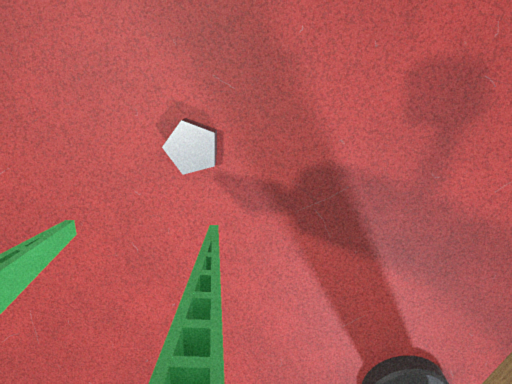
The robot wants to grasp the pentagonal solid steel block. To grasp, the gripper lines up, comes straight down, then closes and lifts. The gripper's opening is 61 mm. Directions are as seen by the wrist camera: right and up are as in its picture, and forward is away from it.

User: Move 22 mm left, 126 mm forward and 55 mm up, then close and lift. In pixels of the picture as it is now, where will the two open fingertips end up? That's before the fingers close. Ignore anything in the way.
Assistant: (129, 144) and (203, 147)

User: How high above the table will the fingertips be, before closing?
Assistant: 5 mm

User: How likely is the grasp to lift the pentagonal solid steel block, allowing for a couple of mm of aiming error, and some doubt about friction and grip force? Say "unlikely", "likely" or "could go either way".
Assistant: unlikely

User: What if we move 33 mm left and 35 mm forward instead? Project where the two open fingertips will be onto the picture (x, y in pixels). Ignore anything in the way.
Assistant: (48, 220) and (158, 224)
